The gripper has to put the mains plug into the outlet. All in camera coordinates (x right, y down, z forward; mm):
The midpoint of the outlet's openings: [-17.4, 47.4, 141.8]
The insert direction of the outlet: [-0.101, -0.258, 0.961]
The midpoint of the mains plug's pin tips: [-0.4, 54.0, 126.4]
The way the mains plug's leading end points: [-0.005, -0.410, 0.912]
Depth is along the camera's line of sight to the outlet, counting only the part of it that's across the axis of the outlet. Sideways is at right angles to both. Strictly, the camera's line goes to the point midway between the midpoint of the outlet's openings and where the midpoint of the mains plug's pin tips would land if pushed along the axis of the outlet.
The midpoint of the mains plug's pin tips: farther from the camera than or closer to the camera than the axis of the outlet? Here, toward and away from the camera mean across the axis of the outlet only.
Farther
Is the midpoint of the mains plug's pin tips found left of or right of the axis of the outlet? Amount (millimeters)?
15.2 mm right
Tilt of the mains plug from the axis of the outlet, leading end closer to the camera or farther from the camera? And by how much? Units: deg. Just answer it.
9° closer
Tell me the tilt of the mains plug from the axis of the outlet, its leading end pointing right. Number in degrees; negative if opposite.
6
